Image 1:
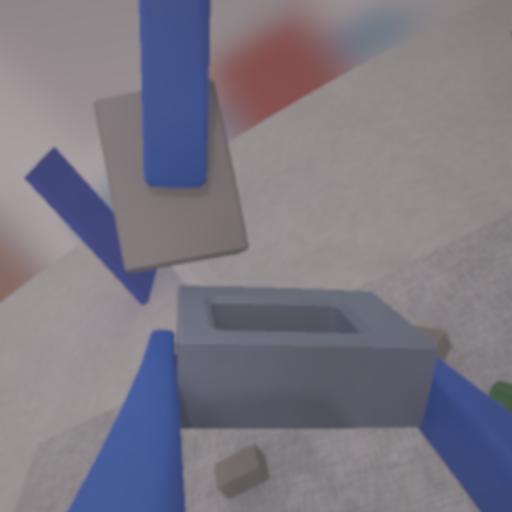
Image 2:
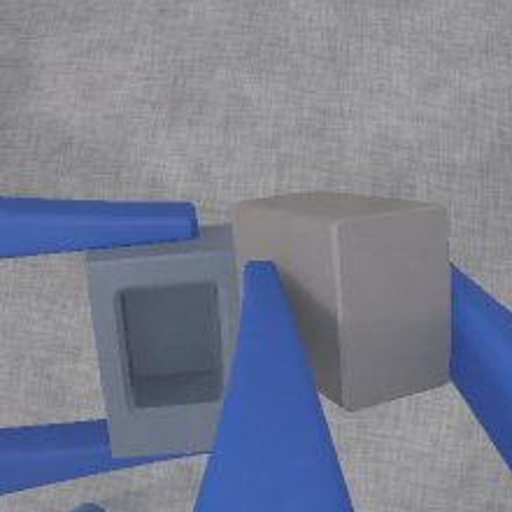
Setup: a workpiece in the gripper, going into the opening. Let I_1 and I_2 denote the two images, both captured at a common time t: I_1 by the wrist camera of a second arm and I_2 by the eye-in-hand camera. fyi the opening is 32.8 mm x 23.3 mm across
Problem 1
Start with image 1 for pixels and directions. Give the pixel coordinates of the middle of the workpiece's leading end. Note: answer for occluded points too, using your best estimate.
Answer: (186, 262)

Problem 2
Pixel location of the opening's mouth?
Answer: (283, 312)

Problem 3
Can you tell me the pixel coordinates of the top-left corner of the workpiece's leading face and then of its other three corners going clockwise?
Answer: (127, 272), (247, 250), (237, 254), (134, 273)

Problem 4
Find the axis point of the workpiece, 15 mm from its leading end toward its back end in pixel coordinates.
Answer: (176, 208)

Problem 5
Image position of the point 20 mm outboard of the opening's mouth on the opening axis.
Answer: (290, 226)

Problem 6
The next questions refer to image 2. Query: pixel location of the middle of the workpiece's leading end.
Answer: (283, 266)

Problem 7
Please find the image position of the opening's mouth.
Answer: (174, 351)

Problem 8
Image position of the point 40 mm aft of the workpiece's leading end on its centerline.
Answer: (378, 301)

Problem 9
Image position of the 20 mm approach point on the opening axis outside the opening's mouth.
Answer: (178, 395)

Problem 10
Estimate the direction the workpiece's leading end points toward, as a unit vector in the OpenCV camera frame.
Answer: [-0.28, -0.19, 0.94]

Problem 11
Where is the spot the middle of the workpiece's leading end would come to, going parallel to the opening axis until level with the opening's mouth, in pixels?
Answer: (279, 257)

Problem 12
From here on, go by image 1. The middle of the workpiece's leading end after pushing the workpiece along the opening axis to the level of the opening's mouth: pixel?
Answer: (186, 282)

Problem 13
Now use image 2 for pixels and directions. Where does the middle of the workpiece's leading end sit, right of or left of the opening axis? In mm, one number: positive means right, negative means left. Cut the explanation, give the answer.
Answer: 29

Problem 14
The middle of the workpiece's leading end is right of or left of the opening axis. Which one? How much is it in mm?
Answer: Right, 29 mm

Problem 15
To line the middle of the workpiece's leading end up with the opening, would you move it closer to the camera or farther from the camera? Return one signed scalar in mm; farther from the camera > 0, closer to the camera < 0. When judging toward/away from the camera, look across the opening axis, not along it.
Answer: 17

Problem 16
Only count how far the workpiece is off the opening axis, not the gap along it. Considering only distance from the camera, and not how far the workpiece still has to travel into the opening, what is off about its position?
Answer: It is too close to the camera

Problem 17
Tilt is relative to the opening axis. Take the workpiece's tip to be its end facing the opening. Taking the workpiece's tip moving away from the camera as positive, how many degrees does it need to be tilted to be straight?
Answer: -8.8°

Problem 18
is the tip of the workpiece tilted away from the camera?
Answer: yes

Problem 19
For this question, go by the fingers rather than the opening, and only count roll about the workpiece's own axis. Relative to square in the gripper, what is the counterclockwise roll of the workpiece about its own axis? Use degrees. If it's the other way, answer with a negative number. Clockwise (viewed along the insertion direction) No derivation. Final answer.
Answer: 6.2

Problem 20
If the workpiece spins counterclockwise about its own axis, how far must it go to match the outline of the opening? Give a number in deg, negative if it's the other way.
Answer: -1.2

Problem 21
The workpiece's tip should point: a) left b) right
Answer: b

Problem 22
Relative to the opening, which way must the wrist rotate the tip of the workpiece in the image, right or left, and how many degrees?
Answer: Right, 15.9 degrees
